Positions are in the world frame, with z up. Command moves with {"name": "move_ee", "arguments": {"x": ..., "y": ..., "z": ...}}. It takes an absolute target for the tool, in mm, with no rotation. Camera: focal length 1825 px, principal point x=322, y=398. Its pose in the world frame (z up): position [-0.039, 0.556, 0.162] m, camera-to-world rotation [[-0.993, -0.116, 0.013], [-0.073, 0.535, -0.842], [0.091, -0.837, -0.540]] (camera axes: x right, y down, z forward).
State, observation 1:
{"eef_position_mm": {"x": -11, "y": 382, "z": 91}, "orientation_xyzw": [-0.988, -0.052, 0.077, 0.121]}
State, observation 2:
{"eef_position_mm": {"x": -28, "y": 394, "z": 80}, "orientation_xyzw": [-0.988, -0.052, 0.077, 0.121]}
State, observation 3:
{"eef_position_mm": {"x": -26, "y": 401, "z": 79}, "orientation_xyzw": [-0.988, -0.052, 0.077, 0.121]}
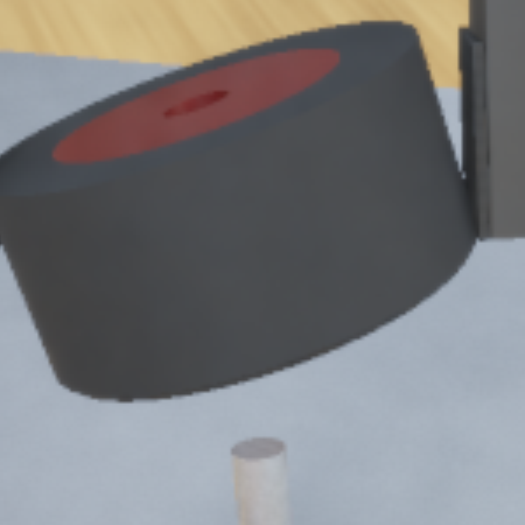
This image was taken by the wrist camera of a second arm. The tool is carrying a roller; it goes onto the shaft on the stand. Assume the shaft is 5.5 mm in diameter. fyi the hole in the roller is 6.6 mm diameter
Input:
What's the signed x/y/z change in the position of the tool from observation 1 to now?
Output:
{"x": -15, "y": 19, "z": -12}
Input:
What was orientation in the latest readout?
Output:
[-0.988, -0.052, 0.077, 0.121]
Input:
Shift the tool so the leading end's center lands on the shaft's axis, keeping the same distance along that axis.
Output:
{"name": "move_ee", "arguments": {"x": -25, "y": 407, "z": 80}}
